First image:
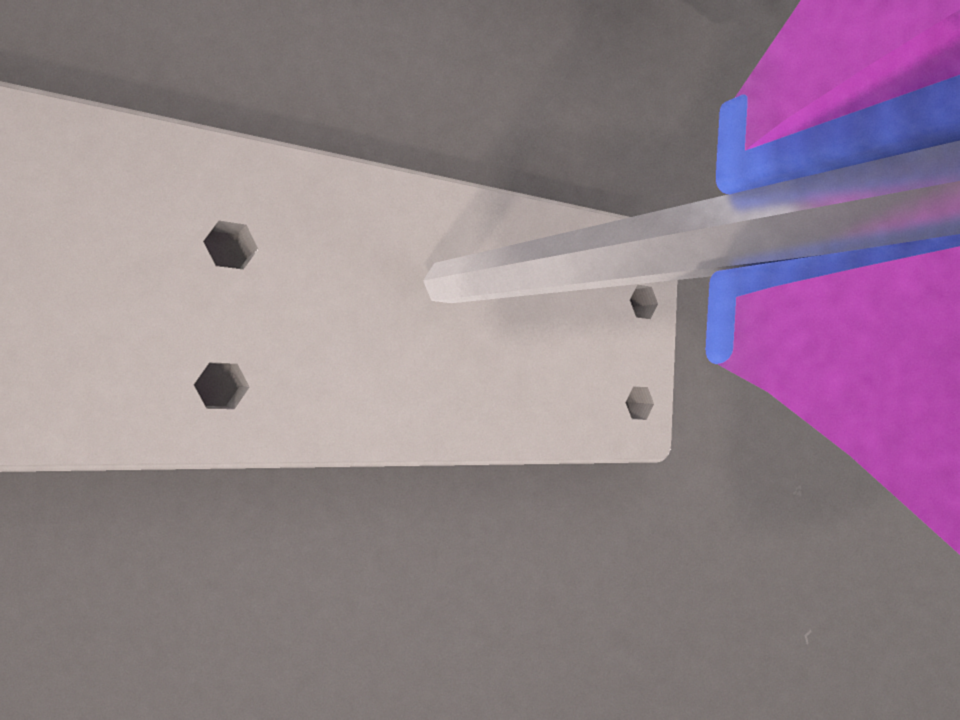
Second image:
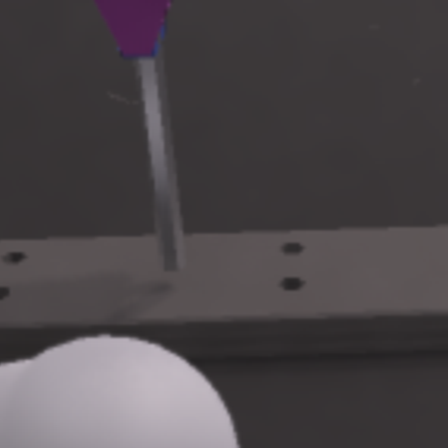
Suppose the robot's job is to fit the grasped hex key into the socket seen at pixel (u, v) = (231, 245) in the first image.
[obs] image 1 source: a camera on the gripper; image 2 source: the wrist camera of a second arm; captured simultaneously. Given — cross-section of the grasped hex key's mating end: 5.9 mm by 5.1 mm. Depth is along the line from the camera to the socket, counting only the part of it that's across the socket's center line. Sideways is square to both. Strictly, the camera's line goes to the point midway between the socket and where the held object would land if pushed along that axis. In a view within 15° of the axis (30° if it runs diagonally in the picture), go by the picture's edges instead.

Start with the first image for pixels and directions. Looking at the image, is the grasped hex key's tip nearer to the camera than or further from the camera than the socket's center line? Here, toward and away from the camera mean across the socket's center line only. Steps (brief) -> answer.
The first image: leading end at (441, 283), socket at (231, 245)
The second image: leading end at (173, 267), socket at (291, 283)
Let g be the gap along the axis, d the offset away from the first image's camera, and s the offset downward in the first image
s ≈ 15.1 mm
In the first image it looks 15.5 mm out along the axis: 0.22 g + 0.9 d - 0.37 s = 15.5
In the second image it looks 5.0 mm out along the axis: 0.87 g - 0.23 d + 0.43 s = 5.0
Solving: g = 4.2 mm, d = 22.4 mm
=> further
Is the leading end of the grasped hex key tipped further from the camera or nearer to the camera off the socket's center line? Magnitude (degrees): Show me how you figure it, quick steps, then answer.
If it were straight, the grasped hex key would be seen about 27° from end-on
It's seen about 26° from end-on
Its top leans 27 - 26 = 1° nearer to the camera, so its leading end points further from the camera
=> 1° further
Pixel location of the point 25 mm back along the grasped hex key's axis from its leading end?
(545, 266)
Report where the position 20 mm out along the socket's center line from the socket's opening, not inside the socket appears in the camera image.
(264, 212)
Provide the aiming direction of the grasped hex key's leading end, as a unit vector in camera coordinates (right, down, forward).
[-0.48, -0.03, 0.88]
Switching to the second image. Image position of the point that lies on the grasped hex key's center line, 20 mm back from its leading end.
(163, 184)
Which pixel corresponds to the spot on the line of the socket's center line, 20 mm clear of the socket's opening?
(287, 203)
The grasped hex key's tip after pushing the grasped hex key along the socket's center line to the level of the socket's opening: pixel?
(175, 283)
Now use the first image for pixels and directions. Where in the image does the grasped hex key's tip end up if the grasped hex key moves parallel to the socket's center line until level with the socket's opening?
(429, 286)
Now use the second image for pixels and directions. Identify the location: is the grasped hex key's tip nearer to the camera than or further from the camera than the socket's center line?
further
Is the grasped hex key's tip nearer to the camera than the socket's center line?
no
